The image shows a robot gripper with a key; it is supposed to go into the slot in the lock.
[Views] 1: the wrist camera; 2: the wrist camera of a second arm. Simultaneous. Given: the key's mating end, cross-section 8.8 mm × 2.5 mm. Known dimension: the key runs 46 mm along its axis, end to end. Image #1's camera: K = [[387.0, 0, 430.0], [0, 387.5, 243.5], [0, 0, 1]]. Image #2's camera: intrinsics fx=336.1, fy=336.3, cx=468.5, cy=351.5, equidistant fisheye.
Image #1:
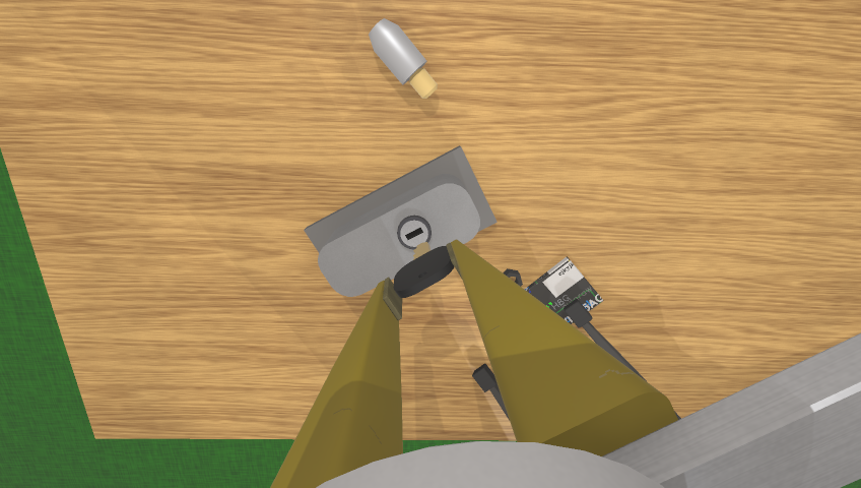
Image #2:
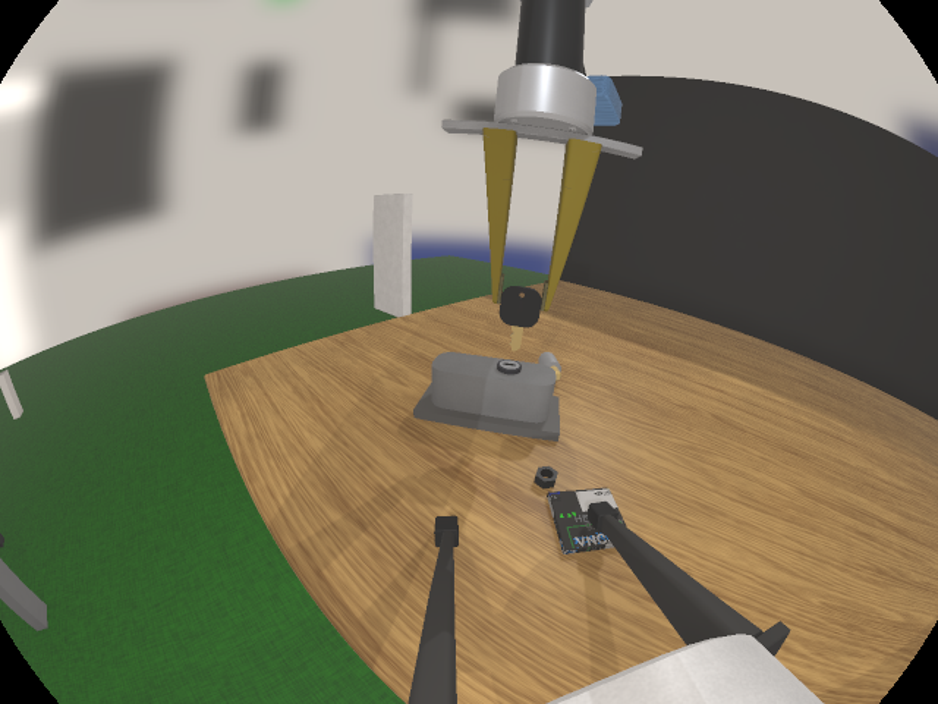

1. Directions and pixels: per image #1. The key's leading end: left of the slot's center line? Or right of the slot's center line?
right

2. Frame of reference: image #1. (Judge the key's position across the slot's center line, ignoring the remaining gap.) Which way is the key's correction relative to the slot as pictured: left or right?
Left

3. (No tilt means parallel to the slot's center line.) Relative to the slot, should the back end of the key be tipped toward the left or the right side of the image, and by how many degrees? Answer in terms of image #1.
Toward the left side, 2 degrees

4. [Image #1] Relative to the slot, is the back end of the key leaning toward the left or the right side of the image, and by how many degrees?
Toward the right side, 2 degrees

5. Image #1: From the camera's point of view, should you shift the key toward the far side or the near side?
The near side

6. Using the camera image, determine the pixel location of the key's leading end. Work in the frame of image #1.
(420, 246)

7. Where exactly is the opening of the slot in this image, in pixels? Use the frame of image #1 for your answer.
(414, 233)

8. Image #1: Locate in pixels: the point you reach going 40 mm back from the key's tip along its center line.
(424, 277)

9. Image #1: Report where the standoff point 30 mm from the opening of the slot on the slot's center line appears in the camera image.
(413, 253)

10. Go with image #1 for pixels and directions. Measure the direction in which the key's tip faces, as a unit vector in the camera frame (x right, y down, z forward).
[-0.06, -0.31, 0.95]

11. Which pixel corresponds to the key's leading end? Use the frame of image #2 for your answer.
(513, 350)

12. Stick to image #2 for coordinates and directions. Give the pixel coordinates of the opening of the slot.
(509, 364)

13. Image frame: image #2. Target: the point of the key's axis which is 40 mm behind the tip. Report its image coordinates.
(522, 295)

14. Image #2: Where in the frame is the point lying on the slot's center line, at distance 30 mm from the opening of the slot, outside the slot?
(513, 325)

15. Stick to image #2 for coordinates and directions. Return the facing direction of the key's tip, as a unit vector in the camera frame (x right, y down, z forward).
[-0.10, 0.91, 0.41]

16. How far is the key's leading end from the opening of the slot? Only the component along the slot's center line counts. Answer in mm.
13.1 mm

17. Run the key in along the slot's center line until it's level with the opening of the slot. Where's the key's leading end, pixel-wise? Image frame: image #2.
(511, 367)

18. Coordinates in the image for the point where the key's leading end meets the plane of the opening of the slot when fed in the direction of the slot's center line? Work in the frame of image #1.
(420, 237)
